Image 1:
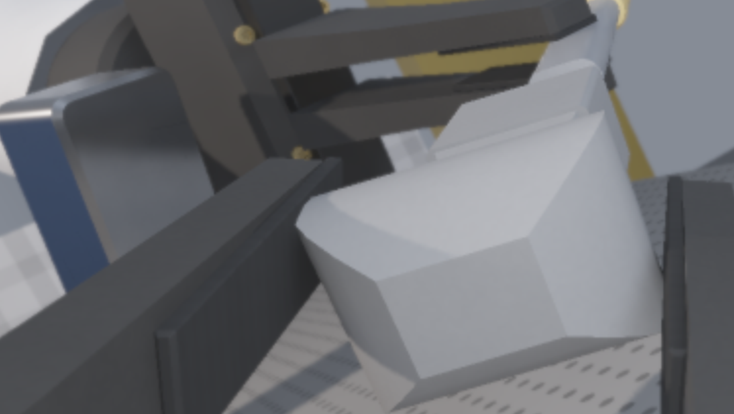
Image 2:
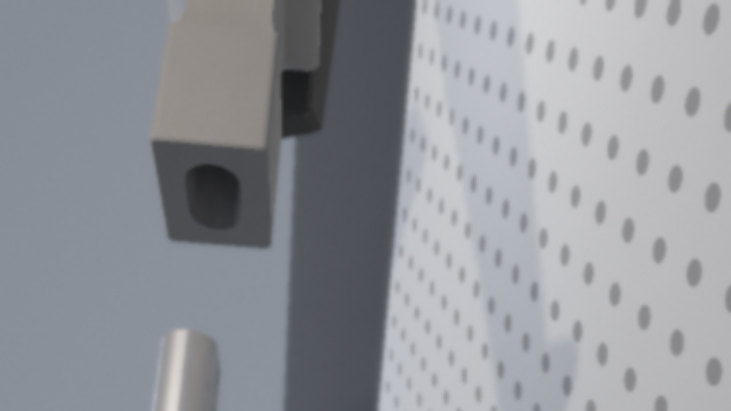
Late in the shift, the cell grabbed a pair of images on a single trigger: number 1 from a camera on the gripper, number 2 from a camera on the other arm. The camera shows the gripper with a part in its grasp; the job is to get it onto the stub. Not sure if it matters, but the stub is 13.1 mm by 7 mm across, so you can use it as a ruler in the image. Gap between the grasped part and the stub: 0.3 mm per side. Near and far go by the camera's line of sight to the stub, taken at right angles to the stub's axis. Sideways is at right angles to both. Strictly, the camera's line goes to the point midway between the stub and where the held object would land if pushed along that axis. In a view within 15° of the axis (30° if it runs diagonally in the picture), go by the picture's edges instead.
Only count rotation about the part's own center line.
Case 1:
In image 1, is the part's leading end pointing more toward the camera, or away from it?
Away
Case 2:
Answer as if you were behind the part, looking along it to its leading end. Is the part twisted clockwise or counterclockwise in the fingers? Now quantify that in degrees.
Counterclockwise, 21 degrees
